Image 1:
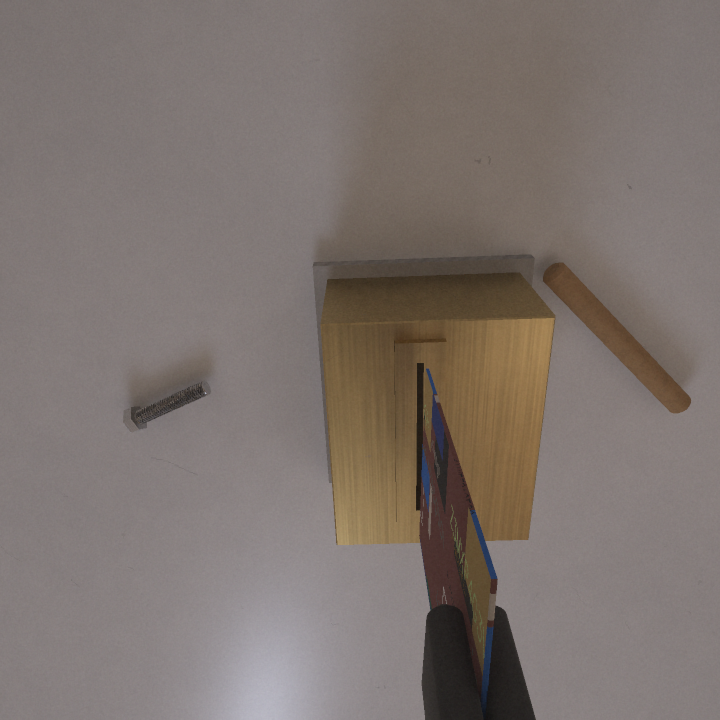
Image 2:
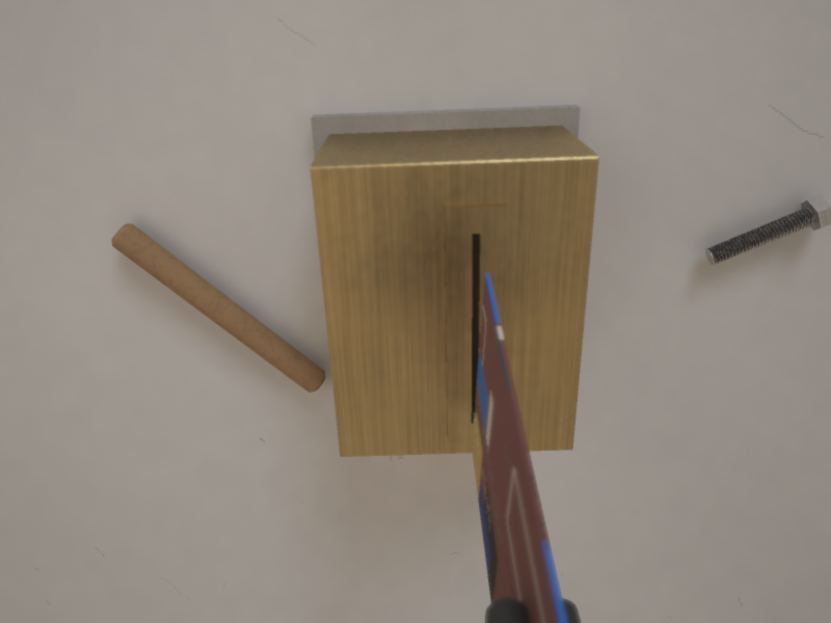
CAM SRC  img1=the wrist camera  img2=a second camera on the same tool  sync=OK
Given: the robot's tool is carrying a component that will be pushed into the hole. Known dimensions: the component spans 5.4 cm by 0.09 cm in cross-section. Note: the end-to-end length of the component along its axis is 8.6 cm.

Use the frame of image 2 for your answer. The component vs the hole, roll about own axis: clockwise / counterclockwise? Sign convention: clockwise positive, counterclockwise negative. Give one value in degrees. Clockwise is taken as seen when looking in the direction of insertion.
+2

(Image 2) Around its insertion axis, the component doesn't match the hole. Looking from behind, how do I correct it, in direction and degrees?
Counter-clockwise by 2°

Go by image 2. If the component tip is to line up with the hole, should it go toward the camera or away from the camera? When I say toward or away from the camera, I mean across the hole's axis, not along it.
Toward

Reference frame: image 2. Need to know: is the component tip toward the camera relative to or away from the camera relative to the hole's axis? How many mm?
3.0 mm away

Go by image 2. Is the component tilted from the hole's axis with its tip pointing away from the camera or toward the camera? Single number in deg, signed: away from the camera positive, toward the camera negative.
-8

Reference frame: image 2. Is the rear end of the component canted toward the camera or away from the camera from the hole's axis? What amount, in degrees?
8 deg away
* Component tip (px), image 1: (423, 455)
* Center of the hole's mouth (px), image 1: (419, 441)
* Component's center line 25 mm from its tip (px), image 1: (433, 503)
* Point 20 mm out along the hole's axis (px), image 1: (426, 482)
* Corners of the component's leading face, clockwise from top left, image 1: (425, 372), (428, 372), (422, 531), (419, 531)
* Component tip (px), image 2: (479, 368)
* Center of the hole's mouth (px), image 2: (475, 335)
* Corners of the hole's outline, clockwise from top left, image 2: (472, 235), (480, 235), (478, 421), (471, 422)
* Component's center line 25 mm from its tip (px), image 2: (491, 442)
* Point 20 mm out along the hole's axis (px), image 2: (483, 375)
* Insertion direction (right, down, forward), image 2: [0.00, -0.44, 0.90]
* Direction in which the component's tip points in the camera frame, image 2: [-0.01, -0.56, 0.83]
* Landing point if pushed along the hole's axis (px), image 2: (475, 345)
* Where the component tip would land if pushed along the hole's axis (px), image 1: (419, 433)

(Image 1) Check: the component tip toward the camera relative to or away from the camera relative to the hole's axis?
Toward

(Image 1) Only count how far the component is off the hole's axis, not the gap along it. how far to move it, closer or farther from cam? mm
farther, 3.0 mm
